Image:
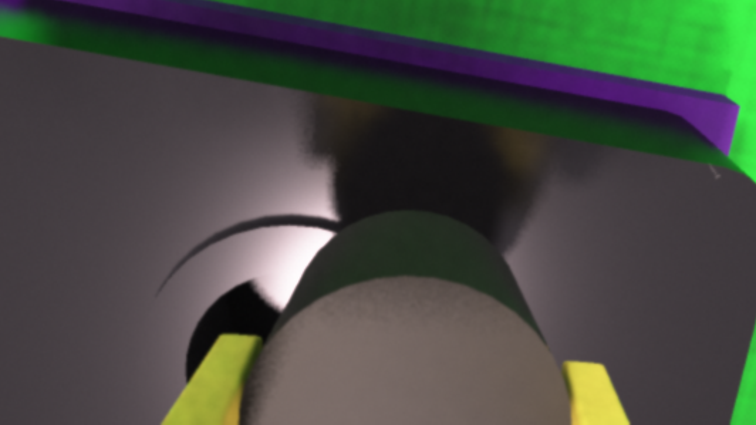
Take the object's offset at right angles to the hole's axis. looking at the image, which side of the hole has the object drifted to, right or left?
right

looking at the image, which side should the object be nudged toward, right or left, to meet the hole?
left

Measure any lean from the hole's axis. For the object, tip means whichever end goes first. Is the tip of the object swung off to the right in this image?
No.

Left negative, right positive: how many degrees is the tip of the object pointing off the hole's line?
-2°

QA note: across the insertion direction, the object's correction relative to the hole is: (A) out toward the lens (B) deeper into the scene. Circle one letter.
B

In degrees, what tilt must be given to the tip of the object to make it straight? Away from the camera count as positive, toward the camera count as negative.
-2°

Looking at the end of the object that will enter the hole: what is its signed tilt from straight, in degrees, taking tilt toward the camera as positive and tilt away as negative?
-2°
